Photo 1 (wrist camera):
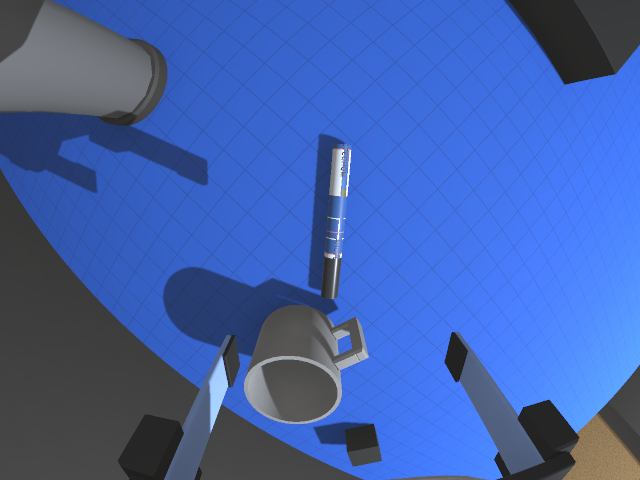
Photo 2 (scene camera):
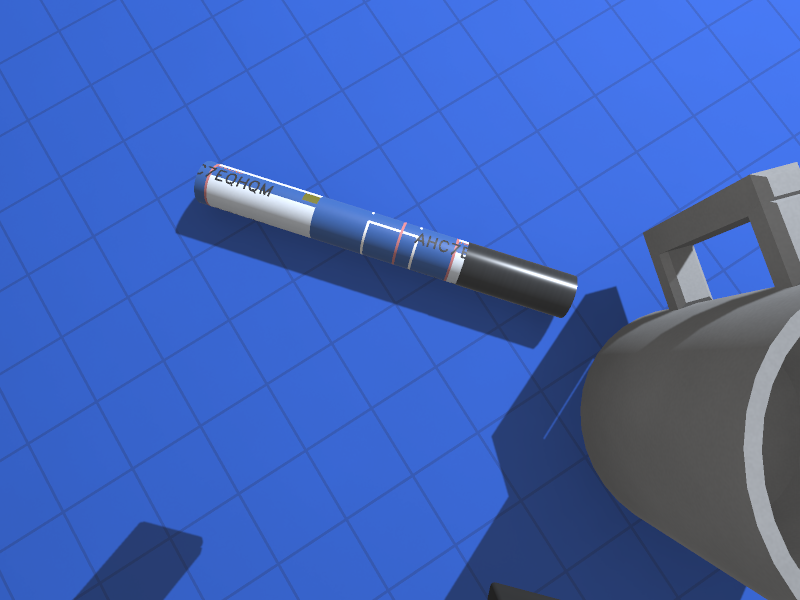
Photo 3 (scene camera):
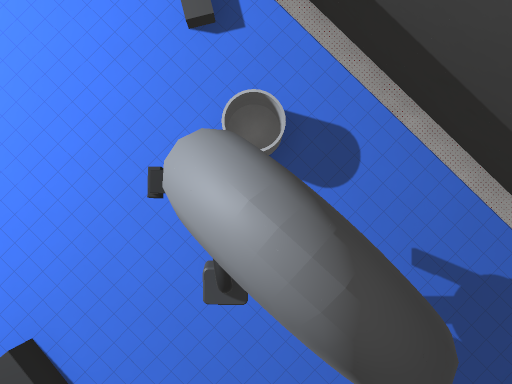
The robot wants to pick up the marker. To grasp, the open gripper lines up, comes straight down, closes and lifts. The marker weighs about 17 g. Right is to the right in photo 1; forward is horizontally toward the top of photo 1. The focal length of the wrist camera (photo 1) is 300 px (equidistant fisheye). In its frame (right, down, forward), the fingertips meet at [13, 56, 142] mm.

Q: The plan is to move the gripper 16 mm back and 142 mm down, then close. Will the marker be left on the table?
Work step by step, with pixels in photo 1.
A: Open fingertips: [276, 276] and [389, 276]
Their height above the table: 5 mm
Way in: clear.
The fingers overlap it by 12 mm from their tips.
Width at the pads: 16 mm
Once gripped, the pads press on it head-on.
Weight: about 17 g
Center of mass: [335, 224], 52 mm horizontally from the middle of where it's gripped
The pads can hold that.
Answer: No.

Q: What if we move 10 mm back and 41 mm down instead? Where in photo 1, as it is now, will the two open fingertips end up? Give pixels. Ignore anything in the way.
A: [255, 326] and [423, 324]

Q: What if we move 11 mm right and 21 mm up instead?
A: [250, 377] and [480, 368]

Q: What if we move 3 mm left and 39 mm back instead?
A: [242, 402] and [429, 399]

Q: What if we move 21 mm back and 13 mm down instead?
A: [248, 366] and [432, 363]
